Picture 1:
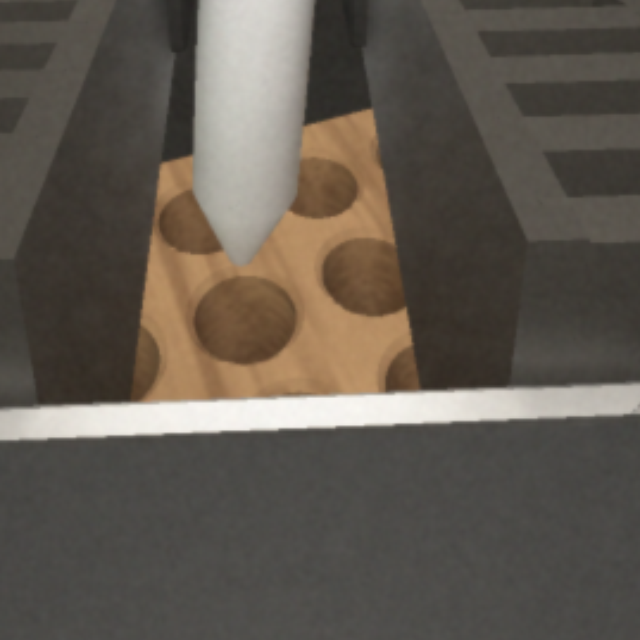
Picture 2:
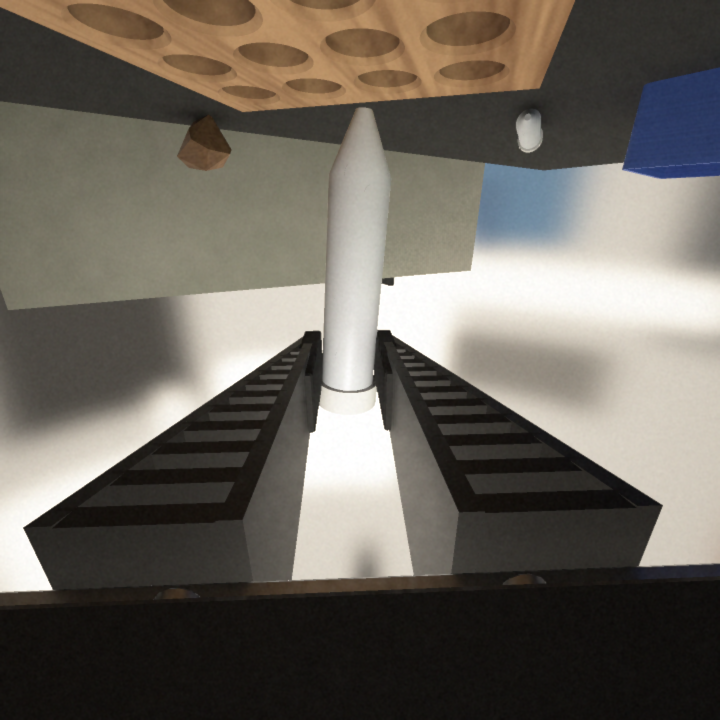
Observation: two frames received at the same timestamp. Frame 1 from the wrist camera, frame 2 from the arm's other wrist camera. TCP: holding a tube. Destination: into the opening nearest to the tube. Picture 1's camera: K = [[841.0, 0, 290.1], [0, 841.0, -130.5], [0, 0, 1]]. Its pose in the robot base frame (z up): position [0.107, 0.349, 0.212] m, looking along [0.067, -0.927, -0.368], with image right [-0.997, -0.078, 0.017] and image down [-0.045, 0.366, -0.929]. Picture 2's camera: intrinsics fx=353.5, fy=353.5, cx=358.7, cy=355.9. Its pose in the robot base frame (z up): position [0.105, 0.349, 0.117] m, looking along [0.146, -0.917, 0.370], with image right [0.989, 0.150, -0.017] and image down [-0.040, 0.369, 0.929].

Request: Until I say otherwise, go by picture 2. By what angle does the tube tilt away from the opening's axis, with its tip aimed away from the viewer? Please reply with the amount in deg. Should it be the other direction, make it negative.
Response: 0

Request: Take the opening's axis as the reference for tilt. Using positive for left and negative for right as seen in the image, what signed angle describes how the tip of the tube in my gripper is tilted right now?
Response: -3°

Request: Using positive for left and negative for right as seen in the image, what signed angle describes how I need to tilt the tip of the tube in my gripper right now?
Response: 3°

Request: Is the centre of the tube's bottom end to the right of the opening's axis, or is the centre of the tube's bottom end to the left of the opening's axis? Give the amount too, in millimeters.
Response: 1 mm right

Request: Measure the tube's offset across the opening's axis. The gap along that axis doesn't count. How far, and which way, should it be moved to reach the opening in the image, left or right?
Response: 1 mm left
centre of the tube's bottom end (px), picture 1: [240, 255]
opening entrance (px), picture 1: [245, 311]
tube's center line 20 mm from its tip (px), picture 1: [246, 167]
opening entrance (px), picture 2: [362, 49]
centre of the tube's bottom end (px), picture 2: [364, 109]
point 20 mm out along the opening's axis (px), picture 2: [360, 137]
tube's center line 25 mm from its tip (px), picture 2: [358, 207]
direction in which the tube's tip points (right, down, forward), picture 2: [0.07, -0.93, -0.37]
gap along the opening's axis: 13 mm
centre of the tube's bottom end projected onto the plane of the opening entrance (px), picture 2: [365, 50]
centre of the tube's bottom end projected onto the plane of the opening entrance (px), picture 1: [241, 309]
